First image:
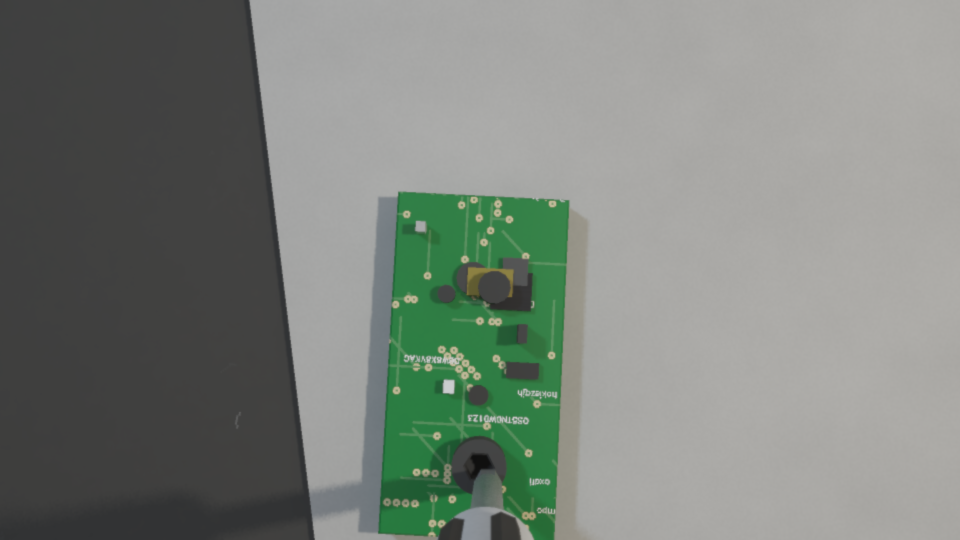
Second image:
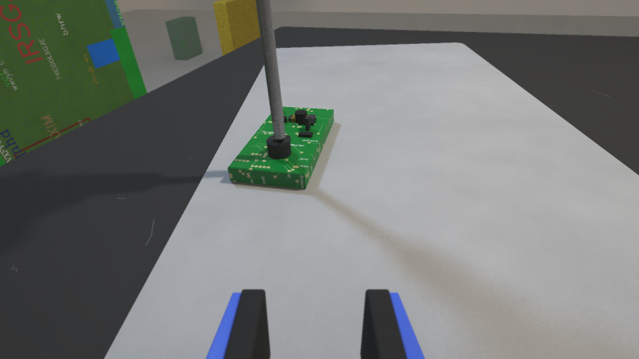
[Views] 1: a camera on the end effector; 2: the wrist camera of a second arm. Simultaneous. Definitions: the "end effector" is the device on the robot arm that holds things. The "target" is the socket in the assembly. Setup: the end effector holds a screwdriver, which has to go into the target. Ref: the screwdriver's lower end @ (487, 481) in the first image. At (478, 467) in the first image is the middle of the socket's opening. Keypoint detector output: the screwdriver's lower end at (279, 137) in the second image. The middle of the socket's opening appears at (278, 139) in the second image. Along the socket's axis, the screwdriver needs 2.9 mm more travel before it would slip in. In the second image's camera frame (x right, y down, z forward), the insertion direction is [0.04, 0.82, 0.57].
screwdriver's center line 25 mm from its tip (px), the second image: (274, 91)
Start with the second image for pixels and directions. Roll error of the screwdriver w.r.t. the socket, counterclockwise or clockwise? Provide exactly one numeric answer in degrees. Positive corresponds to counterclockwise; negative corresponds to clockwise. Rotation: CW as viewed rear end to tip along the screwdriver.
3
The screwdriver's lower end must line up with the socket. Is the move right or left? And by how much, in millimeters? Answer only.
1.1 mm left
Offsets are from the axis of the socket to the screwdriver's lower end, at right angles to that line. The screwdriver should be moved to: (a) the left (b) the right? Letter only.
a
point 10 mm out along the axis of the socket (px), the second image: (276, 122)
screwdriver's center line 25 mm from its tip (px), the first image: (487, 499)
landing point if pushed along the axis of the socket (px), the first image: (487, 479)
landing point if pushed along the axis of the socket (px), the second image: (280, 142)
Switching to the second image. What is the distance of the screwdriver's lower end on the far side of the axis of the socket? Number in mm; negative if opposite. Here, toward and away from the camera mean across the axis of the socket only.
-3.3
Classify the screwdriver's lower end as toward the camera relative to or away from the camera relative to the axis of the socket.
toward
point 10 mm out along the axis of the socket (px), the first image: (478, 473)
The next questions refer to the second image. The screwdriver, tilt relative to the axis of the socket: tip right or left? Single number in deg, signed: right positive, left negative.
1
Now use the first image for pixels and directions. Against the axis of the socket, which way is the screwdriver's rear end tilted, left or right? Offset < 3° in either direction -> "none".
none
